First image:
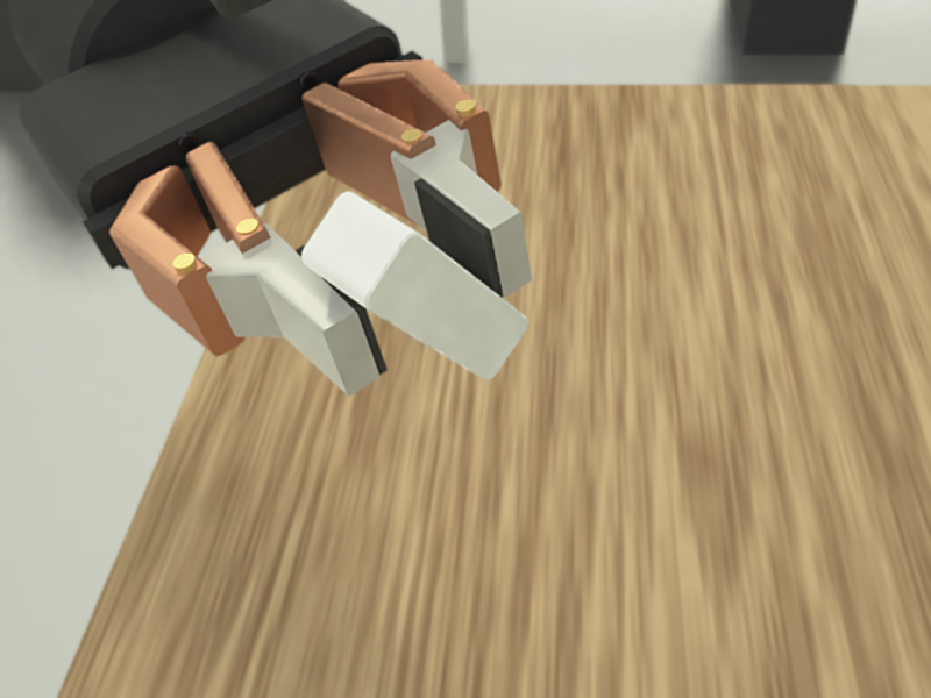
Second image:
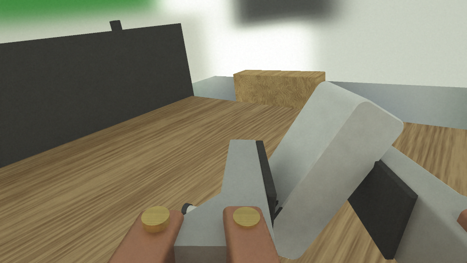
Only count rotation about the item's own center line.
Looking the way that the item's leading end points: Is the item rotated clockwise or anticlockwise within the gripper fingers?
Clockwise

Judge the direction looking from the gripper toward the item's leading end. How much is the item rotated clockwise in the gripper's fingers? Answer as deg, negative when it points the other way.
+28

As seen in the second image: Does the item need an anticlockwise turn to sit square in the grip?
Yes
